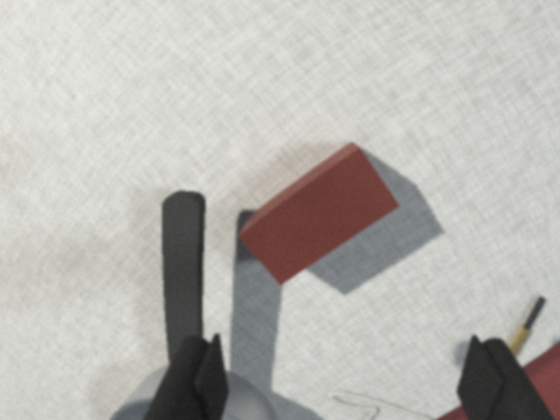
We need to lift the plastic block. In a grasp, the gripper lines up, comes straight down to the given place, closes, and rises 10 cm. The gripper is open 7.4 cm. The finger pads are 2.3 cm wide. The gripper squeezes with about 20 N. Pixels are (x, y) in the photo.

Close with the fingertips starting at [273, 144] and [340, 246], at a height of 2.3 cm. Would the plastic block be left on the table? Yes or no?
No
